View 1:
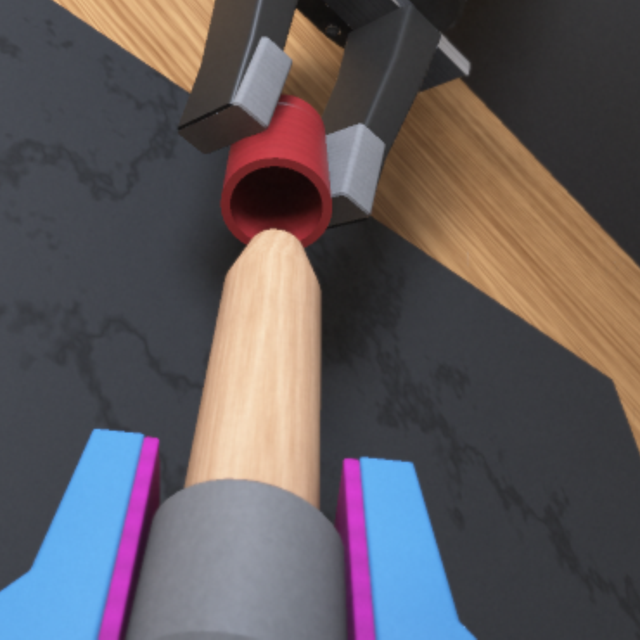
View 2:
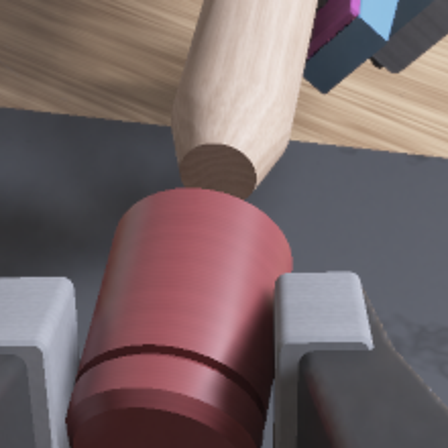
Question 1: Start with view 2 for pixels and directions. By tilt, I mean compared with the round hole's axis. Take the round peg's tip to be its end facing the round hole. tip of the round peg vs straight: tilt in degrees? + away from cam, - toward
-3°

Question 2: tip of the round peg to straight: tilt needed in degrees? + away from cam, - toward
+3°

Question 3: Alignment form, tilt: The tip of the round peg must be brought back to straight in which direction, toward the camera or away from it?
The tip must be brought back 3° away from the camera.
